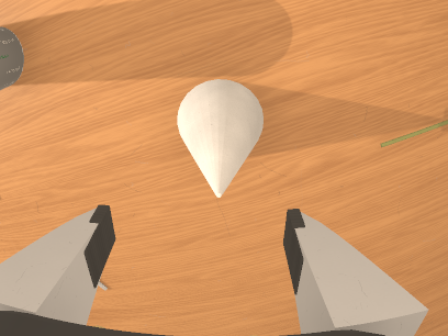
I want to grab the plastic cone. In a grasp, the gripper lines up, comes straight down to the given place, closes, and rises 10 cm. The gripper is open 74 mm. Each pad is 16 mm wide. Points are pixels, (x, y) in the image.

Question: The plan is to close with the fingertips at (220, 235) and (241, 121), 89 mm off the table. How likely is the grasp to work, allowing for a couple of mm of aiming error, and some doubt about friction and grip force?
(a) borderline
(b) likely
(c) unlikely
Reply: b
